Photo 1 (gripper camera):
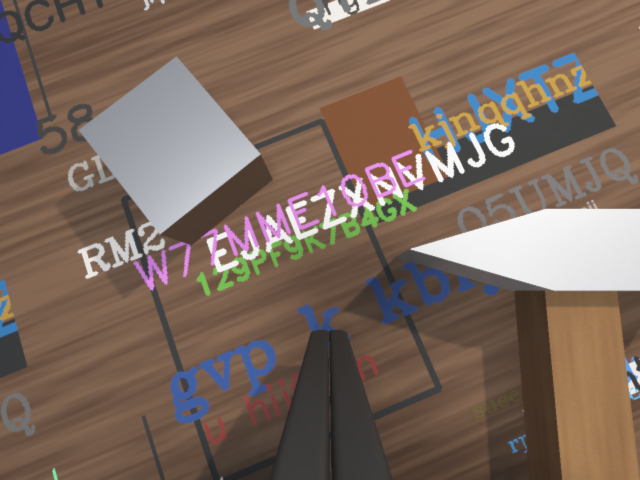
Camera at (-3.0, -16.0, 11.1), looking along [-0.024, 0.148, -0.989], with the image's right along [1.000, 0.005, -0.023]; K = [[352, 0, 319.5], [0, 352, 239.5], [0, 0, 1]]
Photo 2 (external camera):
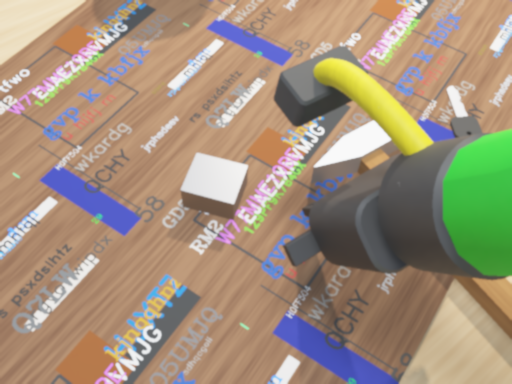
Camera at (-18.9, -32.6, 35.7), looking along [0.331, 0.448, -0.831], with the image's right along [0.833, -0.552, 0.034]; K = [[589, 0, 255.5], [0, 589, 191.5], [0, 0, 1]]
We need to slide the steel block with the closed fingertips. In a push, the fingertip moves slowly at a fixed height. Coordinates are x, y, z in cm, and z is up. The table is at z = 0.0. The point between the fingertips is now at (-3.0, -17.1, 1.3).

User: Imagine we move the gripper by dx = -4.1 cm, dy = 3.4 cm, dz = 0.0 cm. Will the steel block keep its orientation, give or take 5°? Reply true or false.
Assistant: false
